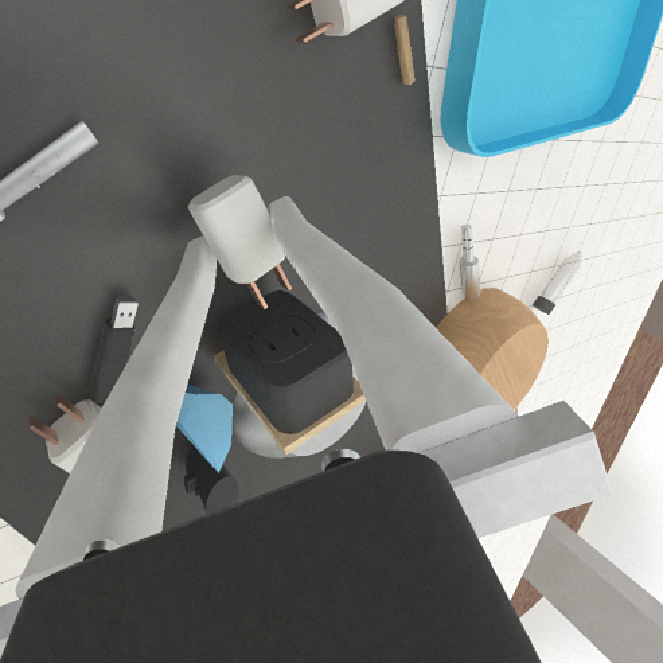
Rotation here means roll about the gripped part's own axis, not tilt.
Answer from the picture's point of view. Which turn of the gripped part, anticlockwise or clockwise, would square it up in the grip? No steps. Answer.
clockwise
